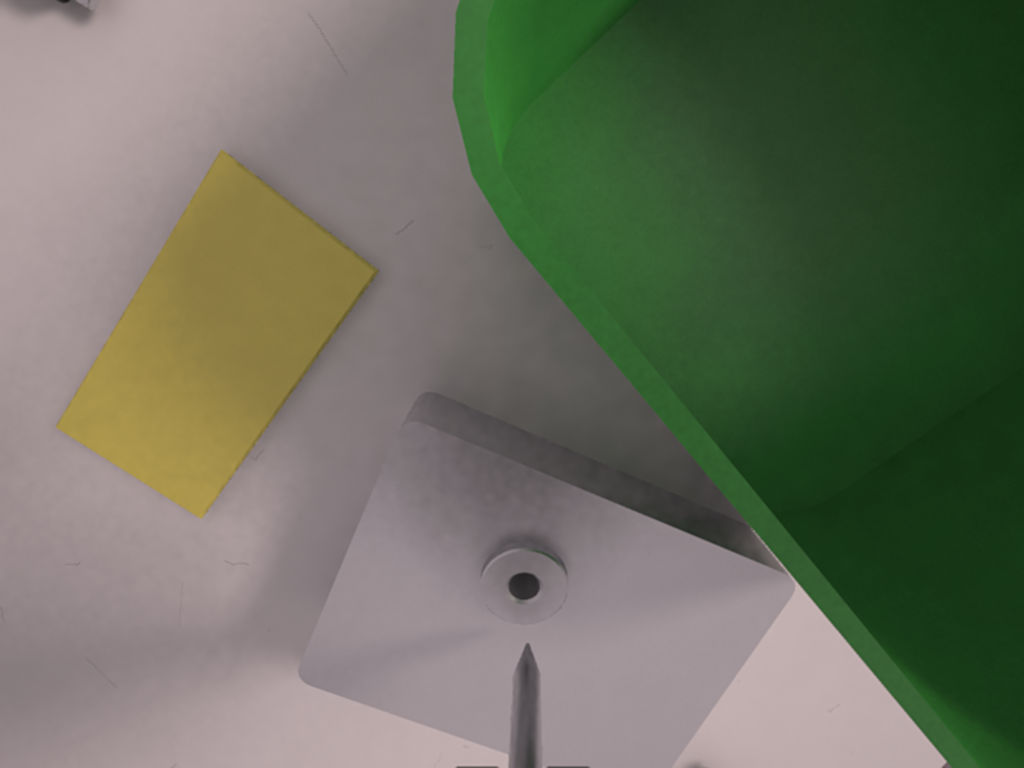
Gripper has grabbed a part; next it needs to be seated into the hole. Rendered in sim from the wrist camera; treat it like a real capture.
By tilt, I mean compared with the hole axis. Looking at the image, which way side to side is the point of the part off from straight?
Right
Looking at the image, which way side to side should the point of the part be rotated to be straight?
Left
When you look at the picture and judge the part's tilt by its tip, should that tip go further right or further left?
The tip should go further left.
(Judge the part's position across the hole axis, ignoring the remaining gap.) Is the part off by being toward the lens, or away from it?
Away from the lens, 11 mm.
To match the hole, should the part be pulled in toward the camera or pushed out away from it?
Pulled in
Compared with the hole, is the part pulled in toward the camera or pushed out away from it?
Pushed out
